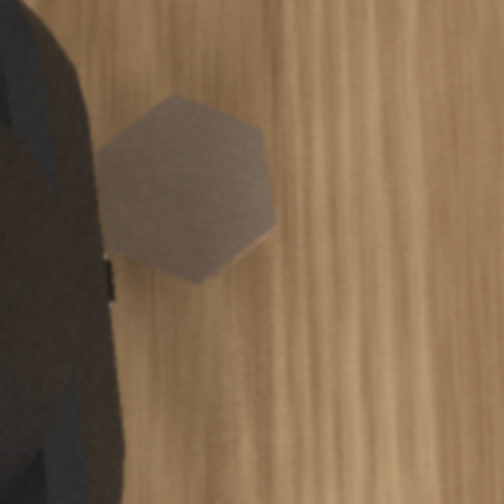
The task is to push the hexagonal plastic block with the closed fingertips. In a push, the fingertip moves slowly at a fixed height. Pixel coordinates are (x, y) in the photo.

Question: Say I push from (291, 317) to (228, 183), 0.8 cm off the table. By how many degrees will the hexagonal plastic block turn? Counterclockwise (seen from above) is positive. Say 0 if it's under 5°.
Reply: 44
